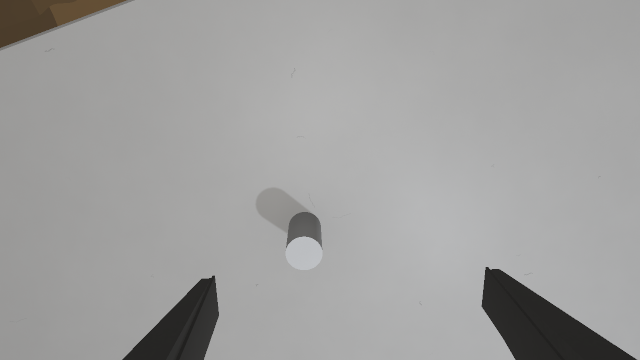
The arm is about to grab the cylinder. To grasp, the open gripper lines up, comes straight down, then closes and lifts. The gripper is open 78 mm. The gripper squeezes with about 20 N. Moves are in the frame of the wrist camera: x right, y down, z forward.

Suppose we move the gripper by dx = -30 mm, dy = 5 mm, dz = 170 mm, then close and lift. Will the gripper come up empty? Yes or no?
No

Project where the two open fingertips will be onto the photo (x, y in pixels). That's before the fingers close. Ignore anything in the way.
(233, 235) and (346, 232)

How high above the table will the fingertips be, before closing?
24 mm
